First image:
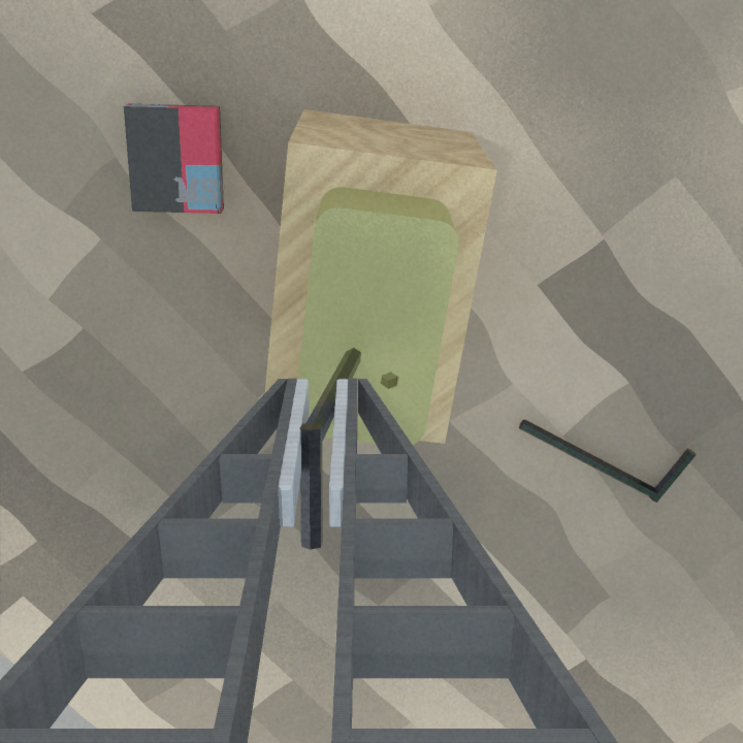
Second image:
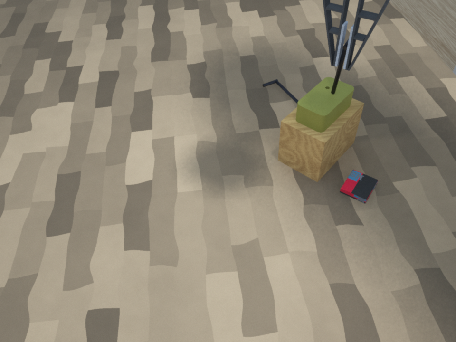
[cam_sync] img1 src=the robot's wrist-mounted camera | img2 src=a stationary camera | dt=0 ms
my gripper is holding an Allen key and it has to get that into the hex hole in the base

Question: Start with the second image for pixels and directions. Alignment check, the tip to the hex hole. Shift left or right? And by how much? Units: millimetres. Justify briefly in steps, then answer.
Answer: Tip at (332, 92), hex hole at (327, 87)
Gap along the axis ≈ 1.4 mm
Pushed straight in, it lands at (332, 94)
Its miss has a component of 6.2 px right
Scale that way ≈ 1.13 px/mm
Offset = 6.2 / 1.13 = 5.5 mm
=> 5.5 mm left
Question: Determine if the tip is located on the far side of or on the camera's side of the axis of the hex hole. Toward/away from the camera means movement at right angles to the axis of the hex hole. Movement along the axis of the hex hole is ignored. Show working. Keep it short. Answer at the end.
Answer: The second image: tip at (332, 92), hex hole at (327, 87)
The first image: tip at (353, 355), hex hole at (389, 381)
Let g be the gap along the axis, d the offset away from the second image's camera, and s the offset to the right in the second image
s ≈ 5.5 mm
In the second image it looks -4.0 mm out along the axis: 0.82 g + 0.58 d - 0.01 s = -4.0
In the first image it looks -5.9 mm out along the axis: 0.43 g + 0.88 d + 0.22 s = -5.9
Solving: g = 1.4 mm, d = -8.8 mm
=> camera's side
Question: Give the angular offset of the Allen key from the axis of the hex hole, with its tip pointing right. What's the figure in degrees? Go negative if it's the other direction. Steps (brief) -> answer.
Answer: Tip at (332, 92)
50 mm back along its center line: (345, 49)
If it were straight, that would be at (342, 42)
The difference has a component of 3.7 px right
At about 1.29 px/mm, that's 3.7 / 1.29 = 2.9 mm
Its tail end leans asin(2.9 / 50) = 3° that way, so its tip points left
=> -3
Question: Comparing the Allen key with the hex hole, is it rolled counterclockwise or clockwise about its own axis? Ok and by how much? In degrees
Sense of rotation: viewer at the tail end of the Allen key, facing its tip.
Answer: 7° counterclockwise
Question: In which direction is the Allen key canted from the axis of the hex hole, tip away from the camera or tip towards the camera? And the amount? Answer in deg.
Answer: 11° away
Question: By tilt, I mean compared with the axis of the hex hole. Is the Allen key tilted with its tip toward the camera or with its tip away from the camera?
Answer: It's tilted 11° with its tip away from the camera.
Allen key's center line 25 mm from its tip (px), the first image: (336, 388)
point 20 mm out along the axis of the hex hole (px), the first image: (391, 423)
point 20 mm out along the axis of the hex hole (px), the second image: (330, 68)
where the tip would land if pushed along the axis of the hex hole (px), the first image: (353, 353)
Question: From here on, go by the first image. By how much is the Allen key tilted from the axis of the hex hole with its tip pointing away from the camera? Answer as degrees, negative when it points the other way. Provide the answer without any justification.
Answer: 9
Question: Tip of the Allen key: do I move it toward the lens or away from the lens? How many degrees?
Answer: Toward the lens, 9°
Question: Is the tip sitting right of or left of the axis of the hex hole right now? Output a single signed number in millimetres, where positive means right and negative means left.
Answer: -7.8
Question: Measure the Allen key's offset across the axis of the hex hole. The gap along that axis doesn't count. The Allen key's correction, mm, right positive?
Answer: 7.8 mm
